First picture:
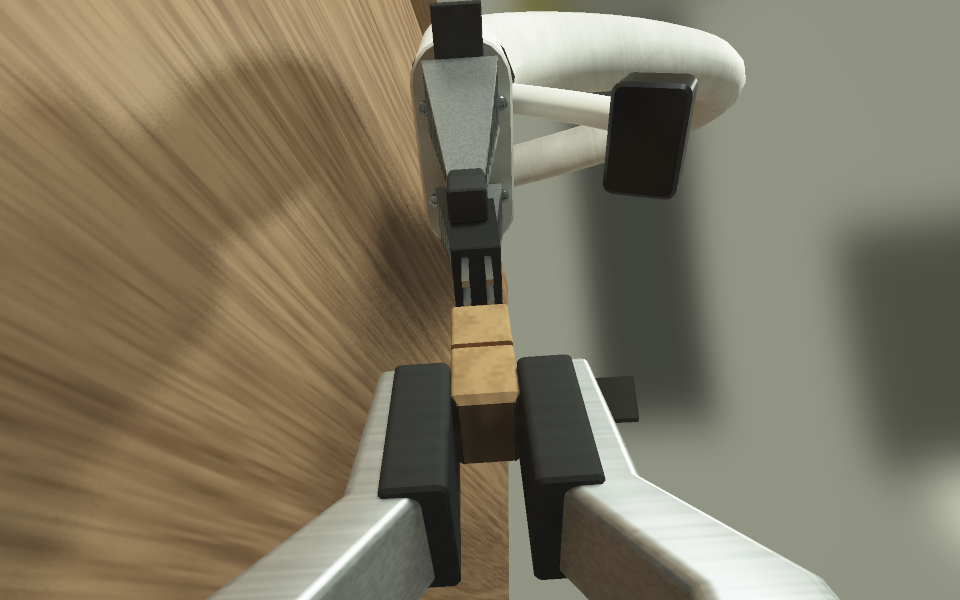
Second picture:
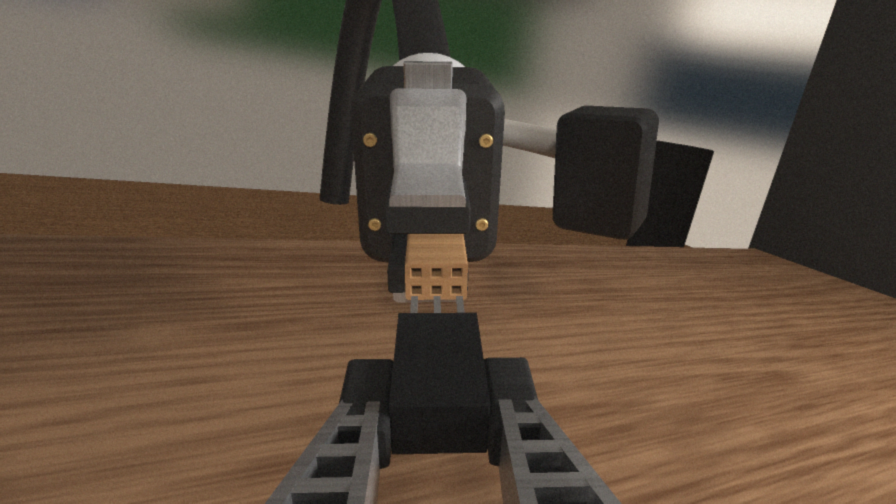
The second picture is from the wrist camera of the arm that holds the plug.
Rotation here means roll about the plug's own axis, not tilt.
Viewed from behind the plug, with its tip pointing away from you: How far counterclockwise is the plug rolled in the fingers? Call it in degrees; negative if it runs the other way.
0

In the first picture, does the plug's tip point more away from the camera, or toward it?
toward
